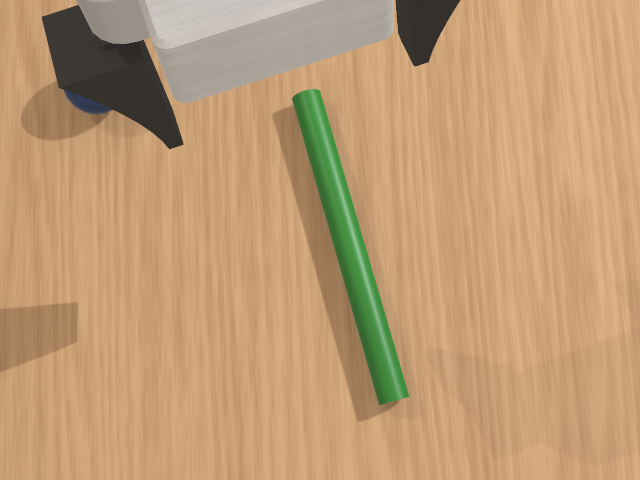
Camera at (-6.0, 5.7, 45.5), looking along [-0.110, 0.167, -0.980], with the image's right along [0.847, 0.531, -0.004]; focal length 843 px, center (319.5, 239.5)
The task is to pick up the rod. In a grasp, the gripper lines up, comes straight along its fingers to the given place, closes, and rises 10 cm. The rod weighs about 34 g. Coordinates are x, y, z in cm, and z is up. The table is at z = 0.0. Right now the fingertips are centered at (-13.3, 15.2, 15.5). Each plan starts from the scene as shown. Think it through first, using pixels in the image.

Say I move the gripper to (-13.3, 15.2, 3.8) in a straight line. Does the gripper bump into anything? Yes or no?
Path of the gripper's tip: (293, 89) to (301, 174)
Height above the table: 15.5 cm to 3.8 cm
Nothing is in the way.
Answer: No

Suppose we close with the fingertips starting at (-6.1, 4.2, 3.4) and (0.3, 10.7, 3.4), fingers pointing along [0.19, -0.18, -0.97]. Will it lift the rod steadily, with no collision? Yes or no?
Open fingertips: (305, 438) and (485, 394)
Their height above the table: 3.4 cm
Way in: clear.
Between the pads: nothing. They close 6.1 cm to the side of it.
Answer: No

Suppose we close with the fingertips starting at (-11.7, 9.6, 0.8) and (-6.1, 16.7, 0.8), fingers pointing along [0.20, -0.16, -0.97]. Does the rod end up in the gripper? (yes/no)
Open fingertips: (272, 291) and (431, 236)
Their height above the table: 0.8 cm
Way in: clear.
The fingers overlap it by 1.1 cm from their tips.
Width at the pads: 1.7 cm
Once gripped, the pads press on it about 10° from head-on.
Weight: about 34 g
Center of mass: (348, 242)
The pads can hold that.
Answer: yes

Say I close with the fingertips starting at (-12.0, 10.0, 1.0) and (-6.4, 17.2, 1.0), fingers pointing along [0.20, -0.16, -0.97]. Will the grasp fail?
Open fingertips: (271, 281) and (430, 225)
Their height above the table: 1.0 cm
Way in: clear.
The fingers overlap it by 0.9 cm from their tips.
Width at the pads: 1.6 cm
Once gripped, the pads press on it about 10° from head-on.
Weight: about 34 g
Center of mass: (348, 242)
The pads can hold that.
Answer: No
